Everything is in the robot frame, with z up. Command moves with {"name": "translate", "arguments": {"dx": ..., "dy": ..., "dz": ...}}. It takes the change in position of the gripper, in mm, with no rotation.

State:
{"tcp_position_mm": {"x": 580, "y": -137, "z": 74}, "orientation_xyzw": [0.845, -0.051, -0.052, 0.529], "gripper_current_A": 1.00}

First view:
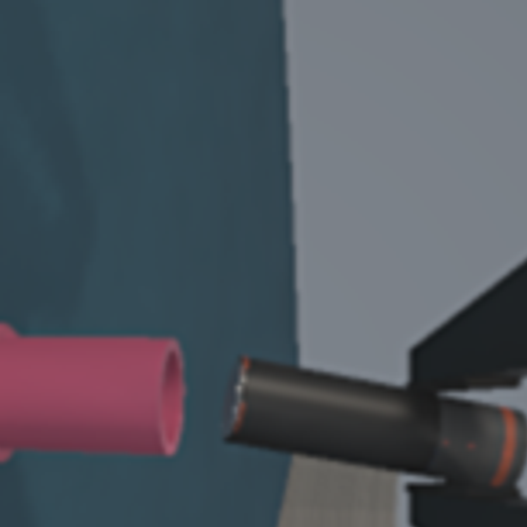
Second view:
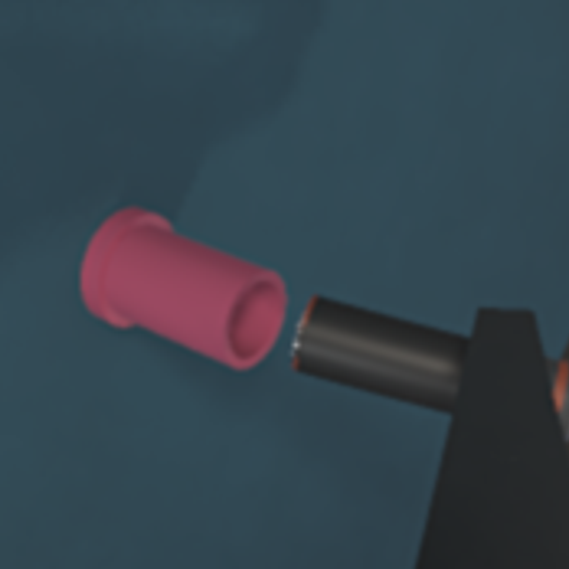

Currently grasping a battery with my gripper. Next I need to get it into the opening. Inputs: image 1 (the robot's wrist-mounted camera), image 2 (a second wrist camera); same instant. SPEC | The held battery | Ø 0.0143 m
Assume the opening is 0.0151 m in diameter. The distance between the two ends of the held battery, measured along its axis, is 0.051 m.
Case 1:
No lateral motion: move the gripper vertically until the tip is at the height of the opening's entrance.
{"name": "translate", "arguments": {"dx": 0, "dy": 0, "dz": -9}}

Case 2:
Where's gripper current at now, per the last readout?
1.00 A
